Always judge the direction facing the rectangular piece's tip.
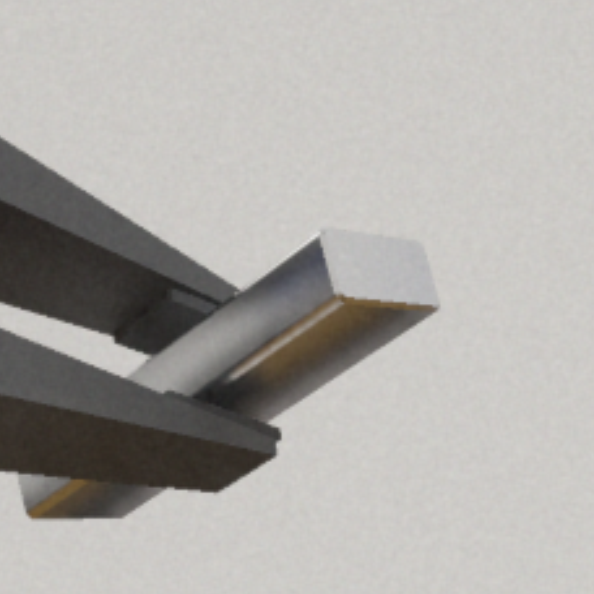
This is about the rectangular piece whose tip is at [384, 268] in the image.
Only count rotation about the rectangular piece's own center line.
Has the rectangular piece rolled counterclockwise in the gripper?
yes

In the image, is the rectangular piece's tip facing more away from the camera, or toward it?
toward

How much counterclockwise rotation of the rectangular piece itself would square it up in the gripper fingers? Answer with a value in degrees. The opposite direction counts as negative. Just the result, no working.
-16
